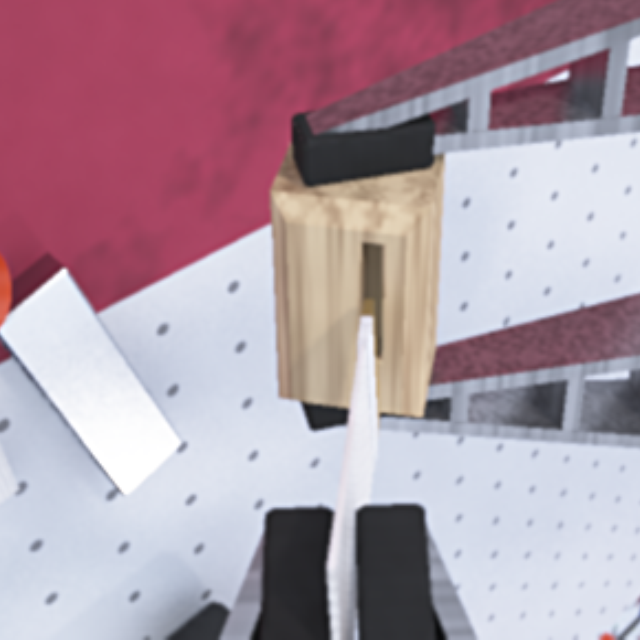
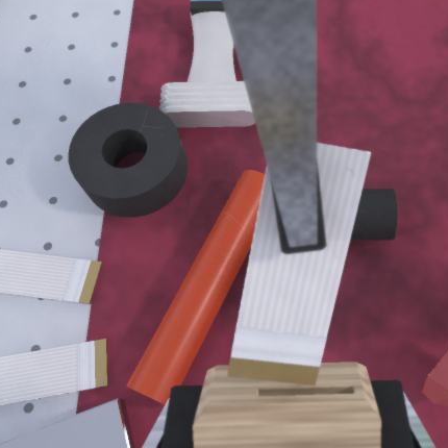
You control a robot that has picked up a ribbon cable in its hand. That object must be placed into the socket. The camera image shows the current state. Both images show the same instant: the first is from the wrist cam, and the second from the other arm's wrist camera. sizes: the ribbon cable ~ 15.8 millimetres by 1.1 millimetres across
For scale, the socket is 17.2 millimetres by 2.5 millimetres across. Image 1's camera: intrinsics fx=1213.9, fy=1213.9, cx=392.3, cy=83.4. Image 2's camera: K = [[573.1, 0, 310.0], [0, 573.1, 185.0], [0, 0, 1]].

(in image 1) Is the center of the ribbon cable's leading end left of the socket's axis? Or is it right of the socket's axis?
Right

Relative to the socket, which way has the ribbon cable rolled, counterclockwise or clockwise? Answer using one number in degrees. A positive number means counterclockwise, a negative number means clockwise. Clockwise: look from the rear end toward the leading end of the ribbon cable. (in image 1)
5

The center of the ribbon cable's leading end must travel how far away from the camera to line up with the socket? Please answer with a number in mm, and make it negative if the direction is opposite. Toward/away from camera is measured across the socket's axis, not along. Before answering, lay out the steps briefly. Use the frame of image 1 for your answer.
Image 1: leading end at (372, 360), socket at (371, 304)
Image 2: leading end at (271, 379), socket at (305, 390)
Let g be the gap along the axis, d the offset away from image 1's camera, and s the offset to the right in image 1
s ≈ 1.7 mm
In image 1 it looks 6.1 mm out along the axis: 0.66 g + 0.75 d - 0.01 s = 6.1
In image 2 it looks -6.0 mm across the axis (right is positive): -0.99 d - 0.15 s = -6.0
Solving: g = 2.7 mm, d = 5.8 mm
=> -5.8

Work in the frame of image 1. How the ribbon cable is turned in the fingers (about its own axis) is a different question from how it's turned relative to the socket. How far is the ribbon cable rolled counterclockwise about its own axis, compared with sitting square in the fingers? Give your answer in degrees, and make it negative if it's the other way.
2

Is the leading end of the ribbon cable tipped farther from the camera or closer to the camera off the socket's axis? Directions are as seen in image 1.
Farther

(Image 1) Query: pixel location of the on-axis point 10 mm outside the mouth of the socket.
(355, 364)

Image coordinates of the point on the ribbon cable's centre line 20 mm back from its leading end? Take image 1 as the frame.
(358, 467)

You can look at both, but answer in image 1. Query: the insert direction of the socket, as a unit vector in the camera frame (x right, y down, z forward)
[0.16, -0.50, 0.85]

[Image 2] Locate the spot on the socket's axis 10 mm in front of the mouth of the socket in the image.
(305, 338)

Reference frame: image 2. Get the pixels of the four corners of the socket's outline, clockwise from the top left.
(258, 387), (352, 385), (353, 392), (257, 395)

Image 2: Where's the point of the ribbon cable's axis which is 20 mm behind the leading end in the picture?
(293, 279)

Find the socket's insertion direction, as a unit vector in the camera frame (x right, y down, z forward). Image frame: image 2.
[0.00, 0.98, 0.19]

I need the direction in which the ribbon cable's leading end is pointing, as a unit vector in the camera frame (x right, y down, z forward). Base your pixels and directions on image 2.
[-0.20, 0.94, 0.28]

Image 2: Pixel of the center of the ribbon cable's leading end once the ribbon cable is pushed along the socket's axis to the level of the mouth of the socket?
(272, 393)

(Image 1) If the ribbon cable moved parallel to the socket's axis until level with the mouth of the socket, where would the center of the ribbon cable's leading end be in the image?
(376, 344)
